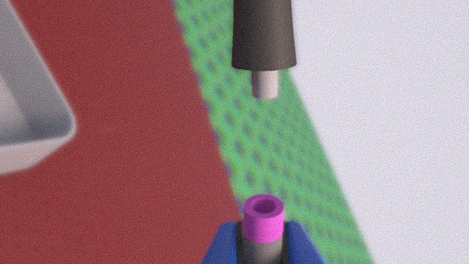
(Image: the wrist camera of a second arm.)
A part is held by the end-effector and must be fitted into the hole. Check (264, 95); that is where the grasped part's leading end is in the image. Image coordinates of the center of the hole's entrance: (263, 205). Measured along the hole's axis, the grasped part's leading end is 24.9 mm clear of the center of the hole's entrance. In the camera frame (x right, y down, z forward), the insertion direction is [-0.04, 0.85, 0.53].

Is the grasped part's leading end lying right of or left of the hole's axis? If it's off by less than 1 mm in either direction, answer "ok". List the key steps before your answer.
Tip at (264, 95), hole at (263, 205)
Gap along the axis ≈ 24.9 mm
Pushed straight in, it lands at (260, 214)
Its miss has a component of 2.8 px left
Scale that way ≈ 5.06 px/mm
Offset = 2.8 / 5.06 = 0.6 mm
So: ok

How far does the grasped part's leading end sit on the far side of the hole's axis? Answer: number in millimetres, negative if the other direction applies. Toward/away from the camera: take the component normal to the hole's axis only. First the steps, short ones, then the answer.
Tip at (264, 95), hole at (263, 205)
Gap along the axis ≈ 24.9 mm
Pushed straight in, it lands at (260, 214)
Its miss has a component of 8.8 px toward the camera
Scale that way ≈ 3.14 px/mm
Offset = 8.8 / 3.14 = 2.8 mm
So: -2.8

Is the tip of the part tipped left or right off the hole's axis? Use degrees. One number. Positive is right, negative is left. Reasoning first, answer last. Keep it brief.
Tip at (264, 95)
10 mm back along its center line: (263, 33)
If it were straight, that would be at (267, 35)
The difference has a component of 3.9 px left
At about 6.45 px/mm, that's 3.9 / 6.45 = 0.6 mm
Its tail end leans asin(0.6 / 10) = 3° that way, so its tip points right
So: 3

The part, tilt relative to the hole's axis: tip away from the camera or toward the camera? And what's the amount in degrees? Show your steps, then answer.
Tip at (264, 95)
10 mm back along its center line: (263, 33)
If it were straight, that would be at (267, 35)
The difference has a component of 2.7 px away from the camera
At about 1.85 px/mm, that's 2.7 / 1.85 = 1.5 mm
Its tail end leans asin(1.5 / 10) = 9° that way, so its tip points toward the camera
So: 9° toward
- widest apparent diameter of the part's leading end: 26 px
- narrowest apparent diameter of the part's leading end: 7 px
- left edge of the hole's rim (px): (251, 205)
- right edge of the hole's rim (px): (276, 206)
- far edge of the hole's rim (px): (264, 198)
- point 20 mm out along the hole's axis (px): (267, 115)
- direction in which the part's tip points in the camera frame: [0.02, 0.92, 0.40]
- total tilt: 9°
